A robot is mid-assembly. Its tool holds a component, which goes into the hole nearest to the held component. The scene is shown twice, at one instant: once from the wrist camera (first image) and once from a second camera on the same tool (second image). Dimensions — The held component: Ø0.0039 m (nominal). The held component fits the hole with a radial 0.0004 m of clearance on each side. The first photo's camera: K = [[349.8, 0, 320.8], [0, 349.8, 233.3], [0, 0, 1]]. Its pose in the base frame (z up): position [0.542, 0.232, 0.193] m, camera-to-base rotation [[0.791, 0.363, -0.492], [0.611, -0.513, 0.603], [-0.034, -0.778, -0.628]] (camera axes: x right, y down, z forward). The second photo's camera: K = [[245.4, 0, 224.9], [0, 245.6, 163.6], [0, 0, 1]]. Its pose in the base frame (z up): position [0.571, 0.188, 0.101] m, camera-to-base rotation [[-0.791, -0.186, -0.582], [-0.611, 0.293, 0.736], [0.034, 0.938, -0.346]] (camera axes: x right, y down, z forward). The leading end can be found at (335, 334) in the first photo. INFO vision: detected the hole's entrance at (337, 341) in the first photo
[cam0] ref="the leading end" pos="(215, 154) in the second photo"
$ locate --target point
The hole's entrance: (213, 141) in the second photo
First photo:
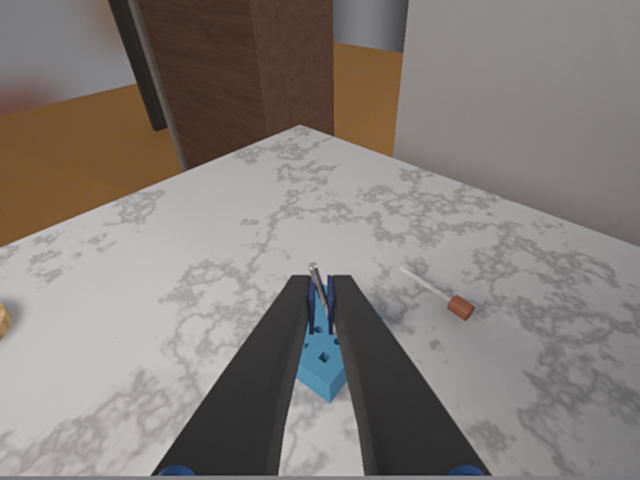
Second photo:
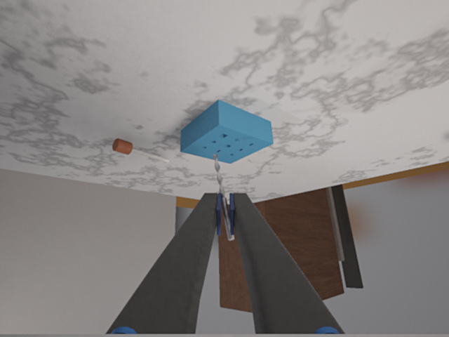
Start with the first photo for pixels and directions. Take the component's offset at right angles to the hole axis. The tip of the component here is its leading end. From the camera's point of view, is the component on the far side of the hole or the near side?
The near side
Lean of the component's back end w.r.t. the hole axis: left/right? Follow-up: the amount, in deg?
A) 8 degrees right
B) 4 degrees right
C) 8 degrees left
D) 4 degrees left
C
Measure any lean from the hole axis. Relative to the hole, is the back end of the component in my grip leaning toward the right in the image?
No
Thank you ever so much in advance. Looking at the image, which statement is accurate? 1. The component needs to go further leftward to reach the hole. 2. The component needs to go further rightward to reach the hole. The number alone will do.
2
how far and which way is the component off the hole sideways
1 mm left
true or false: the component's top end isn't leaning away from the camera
true
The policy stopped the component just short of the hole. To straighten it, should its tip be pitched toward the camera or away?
Its tip should be pitched toward the camera.
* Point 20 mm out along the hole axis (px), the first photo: (337, 319)
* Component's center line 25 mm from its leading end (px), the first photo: (327, 310)
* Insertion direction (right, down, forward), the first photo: [0.03, 0.78, 0.63]
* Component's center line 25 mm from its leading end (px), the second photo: (221, 185)
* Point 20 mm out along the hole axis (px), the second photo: (213, 166)
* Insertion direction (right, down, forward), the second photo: [-0.03, -0.94, 0.35]
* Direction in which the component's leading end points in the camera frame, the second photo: [-0.18, -0.87, 0.46]
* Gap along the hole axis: 12 mm
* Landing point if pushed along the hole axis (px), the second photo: (214, 139)
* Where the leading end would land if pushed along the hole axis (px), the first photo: (335, 346)
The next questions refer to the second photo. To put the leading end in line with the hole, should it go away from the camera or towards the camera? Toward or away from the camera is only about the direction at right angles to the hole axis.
Away
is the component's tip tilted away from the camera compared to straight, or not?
yes
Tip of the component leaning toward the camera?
No
